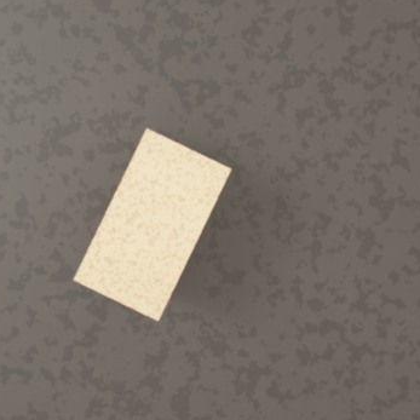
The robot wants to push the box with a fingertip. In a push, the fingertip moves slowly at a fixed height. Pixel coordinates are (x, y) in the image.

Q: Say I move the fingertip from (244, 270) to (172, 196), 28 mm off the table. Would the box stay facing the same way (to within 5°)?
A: No.
